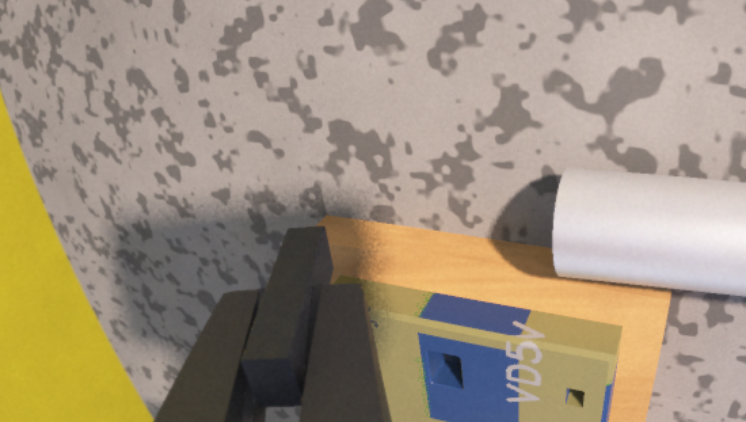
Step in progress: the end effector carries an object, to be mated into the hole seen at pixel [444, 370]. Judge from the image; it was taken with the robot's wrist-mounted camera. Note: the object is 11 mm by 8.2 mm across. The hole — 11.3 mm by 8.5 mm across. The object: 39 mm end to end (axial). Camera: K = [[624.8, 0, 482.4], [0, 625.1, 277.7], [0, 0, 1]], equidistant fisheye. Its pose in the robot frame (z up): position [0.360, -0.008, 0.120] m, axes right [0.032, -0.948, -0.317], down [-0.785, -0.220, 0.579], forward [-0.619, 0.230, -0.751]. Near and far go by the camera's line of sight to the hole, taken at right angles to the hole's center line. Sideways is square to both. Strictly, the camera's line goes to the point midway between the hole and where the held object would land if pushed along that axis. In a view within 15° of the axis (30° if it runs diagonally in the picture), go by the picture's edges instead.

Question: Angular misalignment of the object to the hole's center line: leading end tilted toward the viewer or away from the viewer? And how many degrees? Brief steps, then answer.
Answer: If it were straight, the object would be seen about 49° from end-on
It's seen about 35° from end-on
Its tail end leans 49 - 35 = 14° toward the viewer, so its leading end points away from the viewer
So: 14° away
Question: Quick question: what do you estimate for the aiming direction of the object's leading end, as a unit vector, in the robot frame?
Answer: [-0.04, 0.37, -0.93]
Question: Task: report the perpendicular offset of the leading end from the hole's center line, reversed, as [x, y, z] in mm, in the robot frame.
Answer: [-36.8, -25.6, 0.0]
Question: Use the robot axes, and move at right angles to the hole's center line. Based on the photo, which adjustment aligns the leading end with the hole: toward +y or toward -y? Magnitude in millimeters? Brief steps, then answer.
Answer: Move to the right ≈ 40.2 mm, along [-0.48, -0.88, 0.00]
Move away from the viewer ≈ 19.8 mm, along [-0.88, 0.48, 0.00]
y: 40.2 × -0.88 + 19.8 × 0.48 = -25.9 mm
So: 25.9 mm -y
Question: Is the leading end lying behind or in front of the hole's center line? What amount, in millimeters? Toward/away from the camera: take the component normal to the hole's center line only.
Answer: 19.8 mm in front
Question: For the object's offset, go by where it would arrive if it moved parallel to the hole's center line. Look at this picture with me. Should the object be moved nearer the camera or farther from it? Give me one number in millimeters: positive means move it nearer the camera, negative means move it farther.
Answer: -19.8 mm
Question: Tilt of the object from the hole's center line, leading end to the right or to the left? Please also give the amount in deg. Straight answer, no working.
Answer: 18° left
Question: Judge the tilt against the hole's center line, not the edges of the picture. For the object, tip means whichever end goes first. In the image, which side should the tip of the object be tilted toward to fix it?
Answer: Right
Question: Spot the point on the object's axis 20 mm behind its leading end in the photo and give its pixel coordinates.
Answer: [293, 310]
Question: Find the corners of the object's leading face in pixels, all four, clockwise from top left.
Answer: [286, 228], [325, 225], [334, 269], [297, 272]
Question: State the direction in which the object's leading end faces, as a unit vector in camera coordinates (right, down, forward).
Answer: [-0.06, -0.59, 0.81]
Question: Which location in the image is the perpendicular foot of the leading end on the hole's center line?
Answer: [428, 401]
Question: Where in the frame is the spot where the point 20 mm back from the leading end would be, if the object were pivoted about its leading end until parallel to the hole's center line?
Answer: [256, 308]
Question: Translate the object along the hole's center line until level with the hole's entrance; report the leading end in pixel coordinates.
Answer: [335, 223]
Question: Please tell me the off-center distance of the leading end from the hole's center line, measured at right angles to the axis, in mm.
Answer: 44.8
